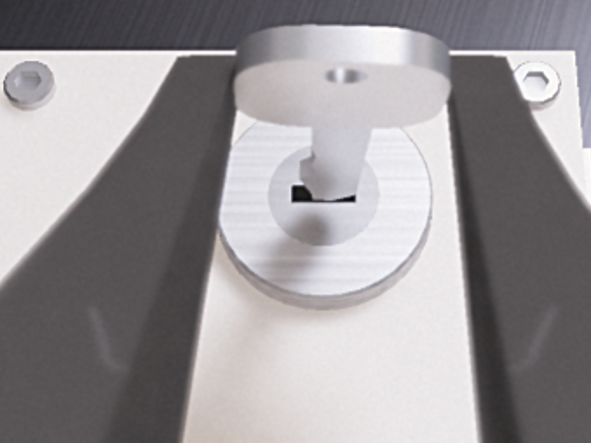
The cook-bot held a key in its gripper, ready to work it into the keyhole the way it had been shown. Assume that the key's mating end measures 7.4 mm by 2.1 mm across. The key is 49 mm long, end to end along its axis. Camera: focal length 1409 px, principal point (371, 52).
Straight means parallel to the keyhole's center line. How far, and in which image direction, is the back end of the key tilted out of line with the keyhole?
3° to the right
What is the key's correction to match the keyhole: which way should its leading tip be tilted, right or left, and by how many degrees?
Right, 3 degrees
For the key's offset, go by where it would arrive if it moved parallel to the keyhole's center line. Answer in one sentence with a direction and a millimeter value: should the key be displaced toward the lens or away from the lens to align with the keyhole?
It should be displaced 1.4 mm away from the lens.
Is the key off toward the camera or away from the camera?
toward the camera
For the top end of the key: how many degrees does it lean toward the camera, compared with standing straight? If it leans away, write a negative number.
+10°
